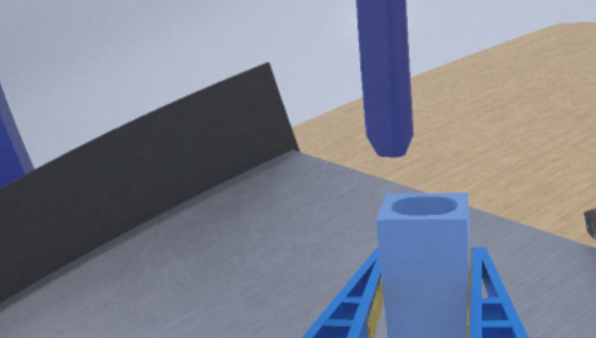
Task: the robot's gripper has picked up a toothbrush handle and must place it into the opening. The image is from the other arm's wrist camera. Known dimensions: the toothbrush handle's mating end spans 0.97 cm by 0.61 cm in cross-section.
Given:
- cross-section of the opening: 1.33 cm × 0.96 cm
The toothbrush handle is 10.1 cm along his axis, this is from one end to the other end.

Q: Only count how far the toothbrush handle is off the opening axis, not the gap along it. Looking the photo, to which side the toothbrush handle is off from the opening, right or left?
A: Left
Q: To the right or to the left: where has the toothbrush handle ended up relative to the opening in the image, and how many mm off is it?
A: To the left, 6 mm
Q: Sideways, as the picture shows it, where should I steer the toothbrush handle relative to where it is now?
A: Further right
